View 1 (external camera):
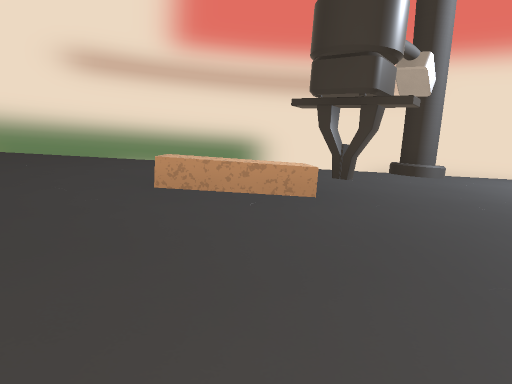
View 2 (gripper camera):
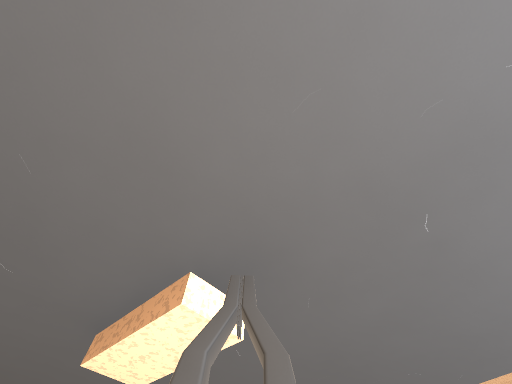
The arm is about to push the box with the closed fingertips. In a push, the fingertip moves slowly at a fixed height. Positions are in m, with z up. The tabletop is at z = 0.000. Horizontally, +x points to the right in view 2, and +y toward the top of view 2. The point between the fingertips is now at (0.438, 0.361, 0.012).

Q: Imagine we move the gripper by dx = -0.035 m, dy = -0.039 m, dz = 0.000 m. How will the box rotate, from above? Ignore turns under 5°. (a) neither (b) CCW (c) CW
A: a

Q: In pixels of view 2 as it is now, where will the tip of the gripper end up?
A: (188, 321)

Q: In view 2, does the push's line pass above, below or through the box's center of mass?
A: Through it

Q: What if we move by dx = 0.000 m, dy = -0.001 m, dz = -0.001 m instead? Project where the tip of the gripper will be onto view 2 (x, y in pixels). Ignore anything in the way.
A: (242, 283)

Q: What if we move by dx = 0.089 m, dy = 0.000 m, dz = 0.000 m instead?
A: (407, 286)

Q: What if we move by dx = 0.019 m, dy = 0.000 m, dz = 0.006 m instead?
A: (277, 293)

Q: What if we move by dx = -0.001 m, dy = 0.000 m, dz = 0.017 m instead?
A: (237, 312)
